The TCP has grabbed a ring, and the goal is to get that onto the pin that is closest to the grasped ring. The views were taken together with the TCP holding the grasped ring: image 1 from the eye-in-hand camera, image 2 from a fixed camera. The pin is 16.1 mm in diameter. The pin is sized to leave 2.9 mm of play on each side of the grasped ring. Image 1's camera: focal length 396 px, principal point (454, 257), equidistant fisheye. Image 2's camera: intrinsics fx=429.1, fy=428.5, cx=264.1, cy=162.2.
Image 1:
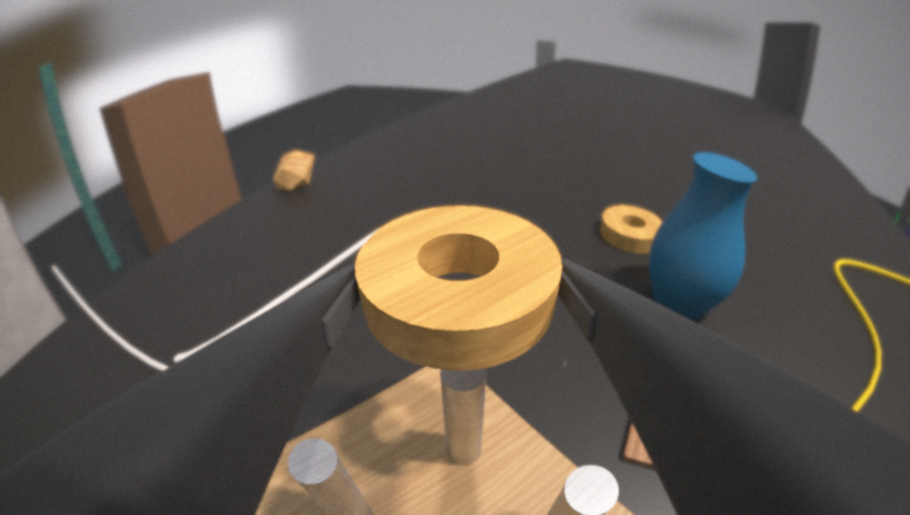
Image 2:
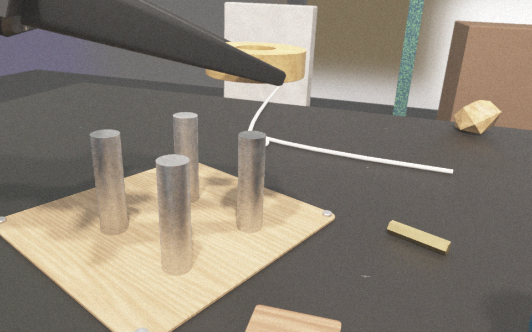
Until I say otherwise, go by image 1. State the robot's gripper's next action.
It's lined up and straight, so guide it straight on.
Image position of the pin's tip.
(463, 372)
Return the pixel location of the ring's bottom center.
(458, 295)
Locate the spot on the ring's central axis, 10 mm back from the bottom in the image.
(458, 268)
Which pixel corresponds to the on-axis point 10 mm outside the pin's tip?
(463, 354)
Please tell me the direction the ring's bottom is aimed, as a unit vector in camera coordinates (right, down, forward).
[0.02, 0.81, 0.58]
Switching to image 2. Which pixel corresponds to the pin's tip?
(252, 134)
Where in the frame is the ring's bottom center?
(255, 74)
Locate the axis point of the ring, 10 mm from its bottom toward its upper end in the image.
(255, 55)
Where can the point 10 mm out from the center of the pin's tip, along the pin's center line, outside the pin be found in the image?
(252, 118)
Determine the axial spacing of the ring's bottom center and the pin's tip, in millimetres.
35.0 mm
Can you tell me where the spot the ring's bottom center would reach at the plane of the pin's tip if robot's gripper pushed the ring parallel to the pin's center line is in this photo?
(253, 134)
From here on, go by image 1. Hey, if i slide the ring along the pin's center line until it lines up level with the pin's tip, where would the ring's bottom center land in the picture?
(460, 371)
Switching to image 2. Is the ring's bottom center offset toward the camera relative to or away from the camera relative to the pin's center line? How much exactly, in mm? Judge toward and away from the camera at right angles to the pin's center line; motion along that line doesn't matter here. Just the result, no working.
away, 1.1 mm
